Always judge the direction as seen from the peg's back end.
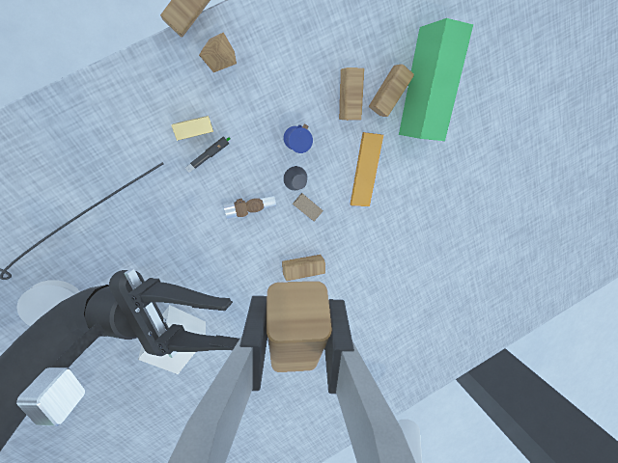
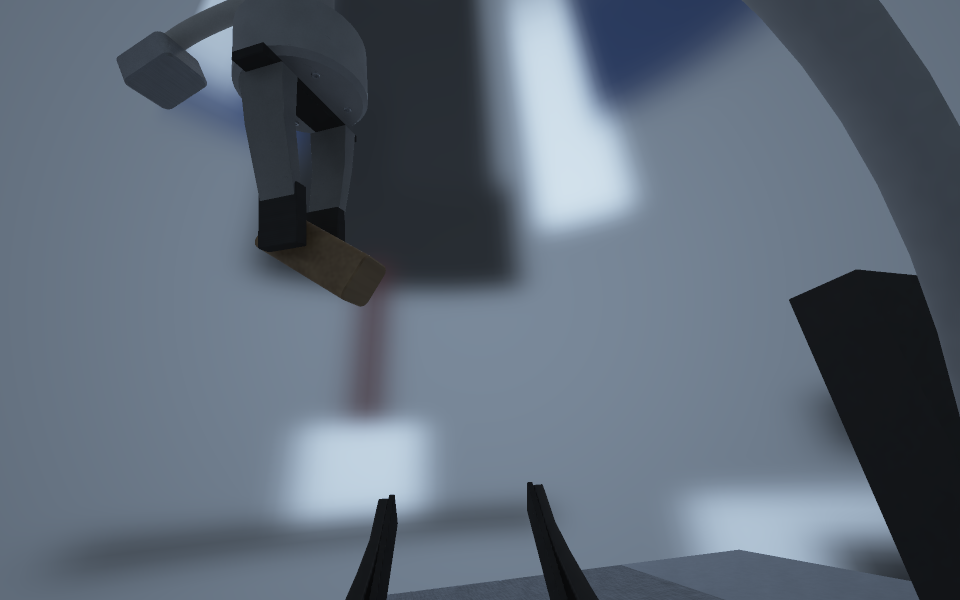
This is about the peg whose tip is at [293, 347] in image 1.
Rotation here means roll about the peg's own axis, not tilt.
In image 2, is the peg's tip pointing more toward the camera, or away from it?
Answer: toward
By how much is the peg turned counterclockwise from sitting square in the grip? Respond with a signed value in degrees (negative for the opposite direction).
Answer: +5
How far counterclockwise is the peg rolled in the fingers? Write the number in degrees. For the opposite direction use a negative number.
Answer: +5
